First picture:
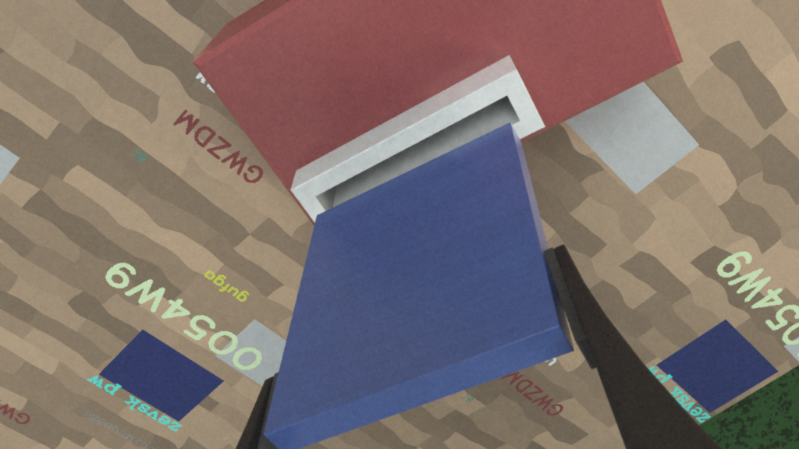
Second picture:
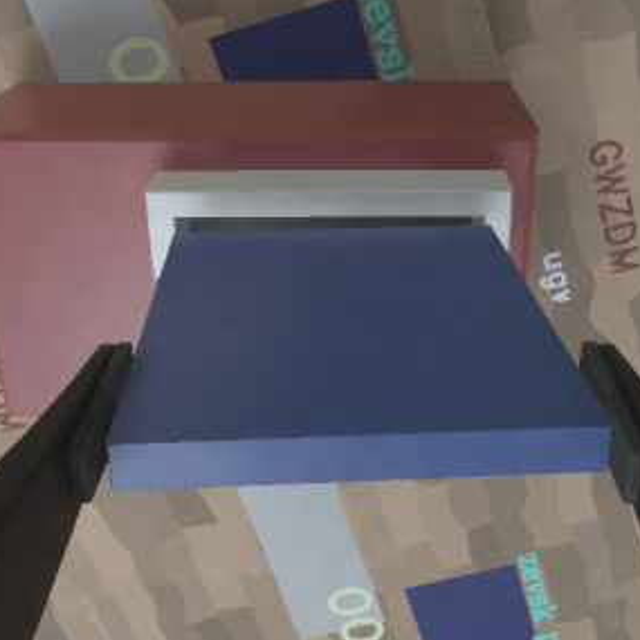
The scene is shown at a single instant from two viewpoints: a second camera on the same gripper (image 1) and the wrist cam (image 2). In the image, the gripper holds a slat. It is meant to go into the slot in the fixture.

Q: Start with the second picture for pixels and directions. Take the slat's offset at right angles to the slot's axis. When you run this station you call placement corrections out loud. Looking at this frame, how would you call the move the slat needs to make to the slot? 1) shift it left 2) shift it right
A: 1

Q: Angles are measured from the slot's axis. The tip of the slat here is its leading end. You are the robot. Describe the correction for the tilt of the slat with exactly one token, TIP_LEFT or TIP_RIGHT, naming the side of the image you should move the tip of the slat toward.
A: TIP_RIGHT

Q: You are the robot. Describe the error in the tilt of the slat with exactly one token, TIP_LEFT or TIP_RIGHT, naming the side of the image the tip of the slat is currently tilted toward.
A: TIP_LEFT

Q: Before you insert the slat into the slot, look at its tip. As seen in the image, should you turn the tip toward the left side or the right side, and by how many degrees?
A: The right side, 4 degrees

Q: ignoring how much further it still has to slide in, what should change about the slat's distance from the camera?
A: make it farther

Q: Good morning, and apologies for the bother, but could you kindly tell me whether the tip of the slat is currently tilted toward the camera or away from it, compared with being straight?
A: Away
